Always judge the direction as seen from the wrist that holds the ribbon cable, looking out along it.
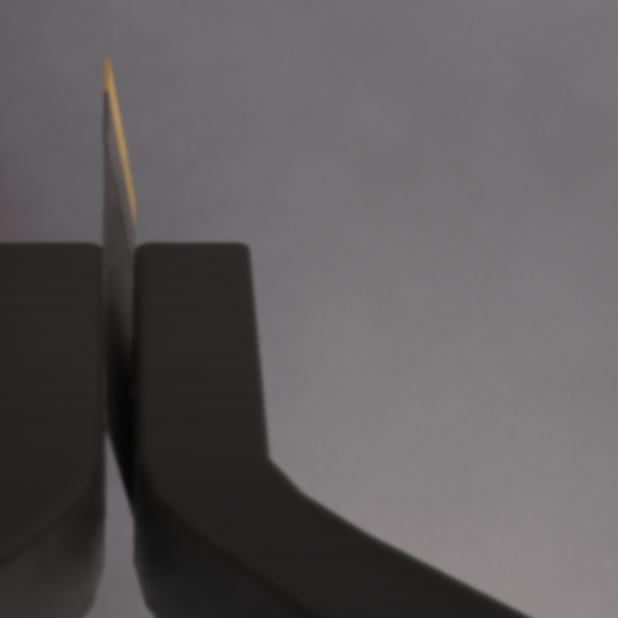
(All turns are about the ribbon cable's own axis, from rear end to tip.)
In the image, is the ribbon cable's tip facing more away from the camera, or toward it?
away

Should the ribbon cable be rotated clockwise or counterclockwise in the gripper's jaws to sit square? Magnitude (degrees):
8 deg clockwise
